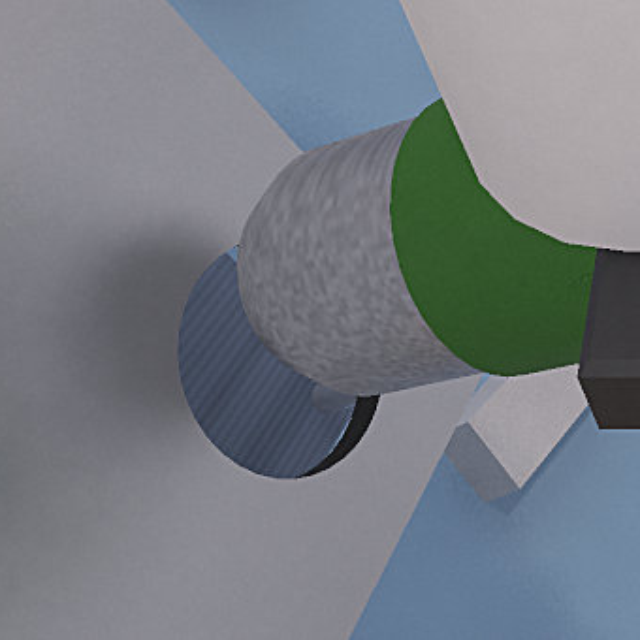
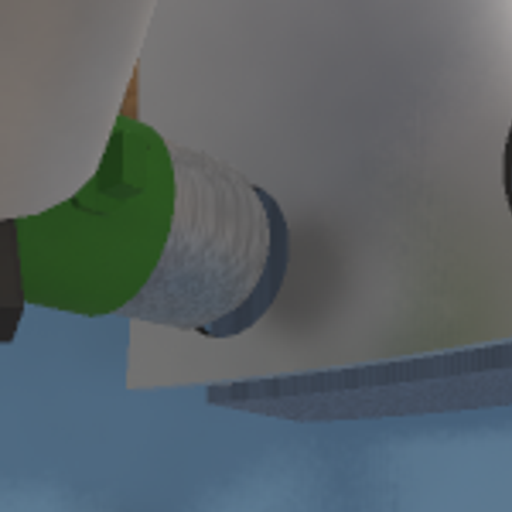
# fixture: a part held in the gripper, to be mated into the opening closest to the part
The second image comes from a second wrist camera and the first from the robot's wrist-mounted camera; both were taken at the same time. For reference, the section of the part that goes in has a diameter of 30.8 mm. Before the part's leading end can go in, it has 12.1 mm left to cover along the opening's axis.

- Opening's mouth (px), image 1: [289, 355]
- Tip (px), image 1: [323, 277]
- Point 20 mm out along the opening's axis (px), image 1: [406, 322]
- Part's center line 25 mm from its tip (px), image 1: [486, 234]
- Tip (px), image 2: [218, 249]
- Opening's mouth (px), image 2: [228, 259]
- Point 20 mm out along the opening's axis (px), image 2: [157, 238]
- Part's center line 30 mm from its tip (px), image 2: [91, 212]
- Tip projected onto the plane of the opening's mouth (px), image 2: [259, 262]
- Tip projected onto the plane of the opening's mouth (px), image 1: [254, 299]

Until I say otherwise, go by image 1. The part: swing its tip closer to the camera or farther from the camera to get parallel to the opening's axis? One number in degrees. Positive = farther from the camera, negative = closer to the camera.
1

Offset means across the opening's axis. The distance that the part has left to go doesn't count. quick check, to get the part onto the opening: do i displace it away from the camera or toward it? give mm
away from the camera, 2.8 mm

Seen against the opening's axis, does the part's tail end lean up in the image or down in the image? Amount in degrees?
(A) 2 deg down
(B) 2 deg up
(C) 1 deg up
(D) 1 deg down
A

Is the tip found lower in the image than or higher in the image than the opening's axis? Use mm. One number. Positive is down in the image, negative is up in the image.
-8.1
